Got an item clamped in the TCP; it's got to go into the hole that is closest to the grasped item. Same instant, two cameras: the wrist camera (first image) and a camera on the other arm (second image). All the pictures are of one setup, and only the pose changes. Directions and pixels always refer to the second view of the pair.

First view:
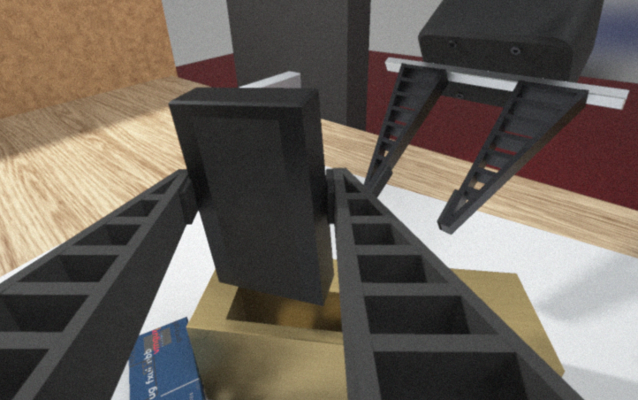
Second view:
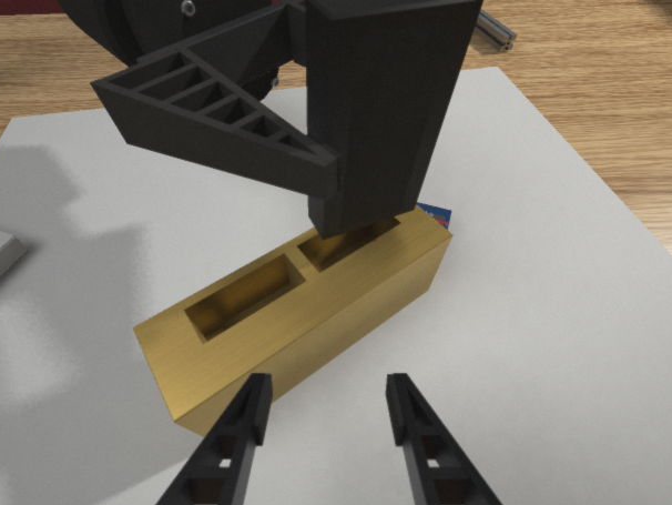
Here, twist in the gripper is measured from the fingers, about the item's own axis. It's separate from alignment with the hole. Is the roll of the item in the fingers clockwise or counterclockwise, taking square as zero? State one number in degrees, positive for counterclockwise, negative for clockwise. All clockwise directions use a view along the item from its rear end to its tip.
-18.5
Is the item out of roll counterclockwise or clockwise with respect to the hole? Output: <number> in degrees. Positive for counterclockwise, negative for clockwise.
-11.0
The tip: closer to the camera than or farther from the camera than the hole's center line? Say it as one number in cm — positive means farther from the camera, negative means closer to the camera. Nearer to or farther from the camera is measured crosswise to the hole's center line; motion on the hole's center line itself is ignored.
0.17
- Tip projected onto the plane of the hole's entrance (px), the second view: (359, 232)

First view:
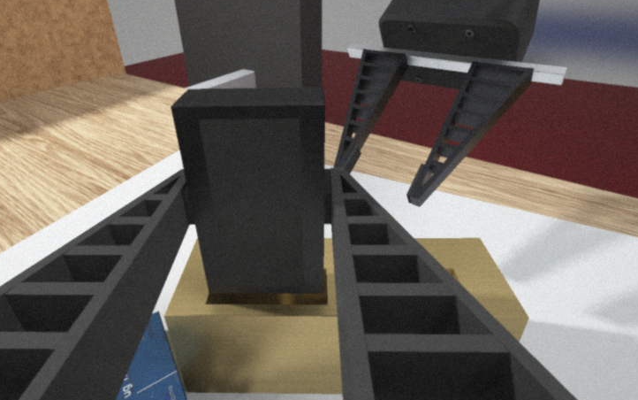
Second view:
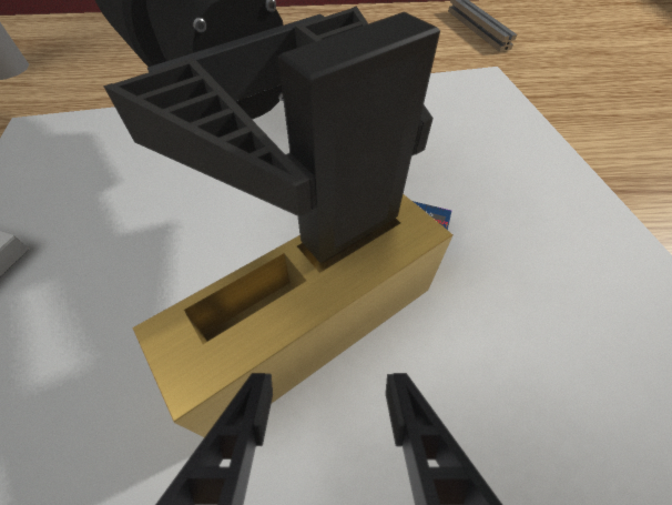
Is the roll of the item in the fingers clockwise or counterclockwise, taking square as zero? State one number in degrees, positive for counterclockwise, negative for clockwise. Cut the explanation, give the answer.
0.0
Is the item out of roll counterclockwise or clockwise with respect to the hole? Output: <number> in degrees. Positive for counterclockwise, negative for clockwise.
0.0
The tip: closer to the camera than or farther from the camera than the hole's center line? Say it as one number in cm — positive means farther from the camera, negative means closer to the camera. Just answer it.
0.00
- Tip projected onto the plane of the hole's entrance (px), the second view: (350, 234)

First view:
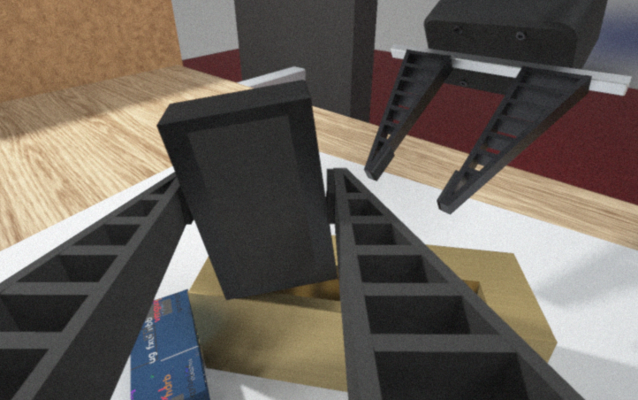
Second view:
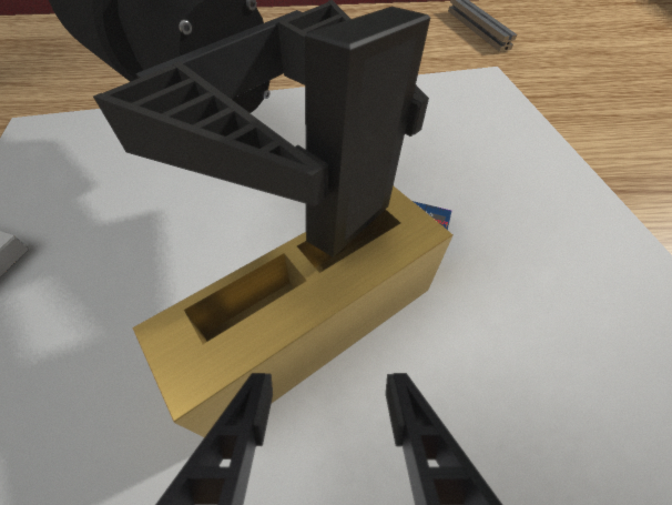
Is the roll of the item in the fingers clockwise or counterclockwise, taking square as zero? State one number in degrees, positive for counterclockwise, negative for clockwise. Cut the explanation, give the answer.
7.3
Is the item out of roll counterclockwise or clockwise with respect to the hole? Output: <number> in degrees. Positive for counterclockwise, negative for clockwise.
15.7
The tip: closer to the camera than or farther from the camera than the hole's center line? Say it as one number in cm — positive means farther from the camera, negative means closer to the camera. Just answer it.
0.35
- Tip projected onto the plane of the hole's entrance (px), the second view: (349, 228)

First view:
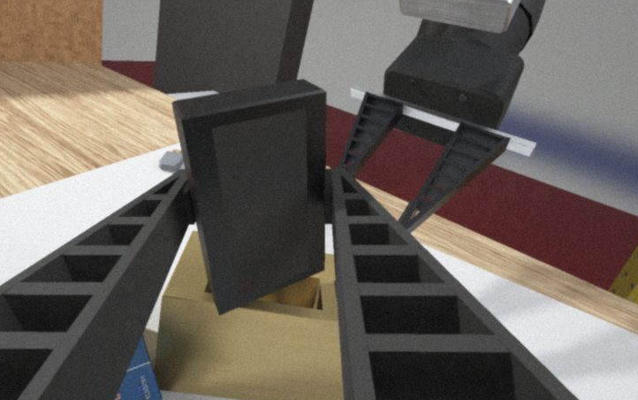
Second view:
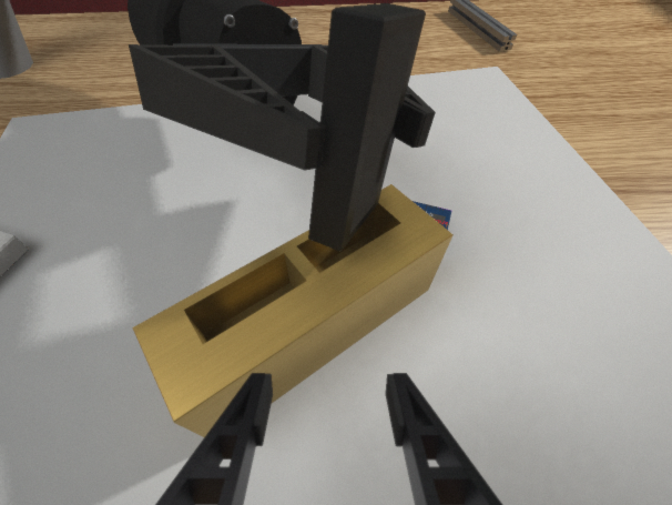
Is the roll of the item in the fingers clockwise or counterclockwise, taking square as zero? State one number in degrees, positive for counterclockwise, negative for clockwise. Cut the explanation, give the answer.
29.0
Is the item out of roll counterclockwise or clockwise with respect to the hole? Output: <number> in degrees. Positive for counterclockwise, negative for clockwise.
26.9
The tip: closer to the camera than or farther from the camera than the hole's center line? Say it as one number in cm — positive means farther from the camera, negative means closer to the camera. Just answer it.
0.28
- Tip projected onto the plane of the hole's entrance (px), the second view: (345, 229)
